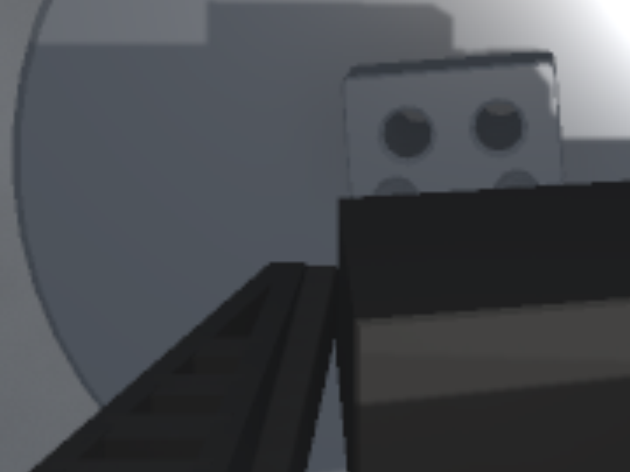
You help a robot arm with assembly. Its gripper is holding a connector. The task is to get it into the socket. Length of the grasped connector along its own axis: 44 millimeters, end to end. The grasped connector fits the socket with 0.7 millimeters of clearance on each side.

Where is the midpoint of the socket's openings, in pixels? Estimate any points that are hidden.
[452, 131]
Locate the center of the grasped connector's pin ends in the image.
[456, 197]
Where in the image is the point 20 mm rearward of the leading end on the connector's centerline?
[491, 271]
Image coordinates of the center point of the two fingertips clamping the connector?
[518, 290]
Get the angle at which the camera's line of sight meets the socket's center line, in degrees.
15
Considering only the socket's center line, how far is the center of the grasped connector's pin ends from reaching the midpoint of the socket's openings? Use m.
0.0377 m
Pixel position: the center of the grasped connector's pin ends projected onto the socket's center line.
[431, 234]
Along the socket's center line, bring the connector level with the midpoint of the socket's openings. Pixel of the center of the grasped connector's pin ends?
[471, 104]
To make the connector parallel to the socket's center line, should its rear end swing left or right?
left
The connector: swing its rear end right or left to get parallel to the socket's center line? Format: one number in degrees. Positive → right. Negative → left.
-11
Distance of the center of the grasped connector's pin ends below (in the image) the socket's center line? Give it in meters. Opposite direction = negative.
-0.0036
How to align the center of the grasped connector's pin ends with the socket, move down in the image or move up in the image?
down
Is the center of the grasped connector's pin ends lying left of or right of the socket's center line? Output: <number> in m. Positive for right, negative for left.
+0.0024
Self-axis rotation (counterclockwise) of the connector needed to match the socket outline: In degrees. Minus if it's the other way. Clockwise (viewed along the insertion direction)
+4
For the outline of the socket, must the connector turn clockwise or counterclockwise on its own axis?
counterclockwise
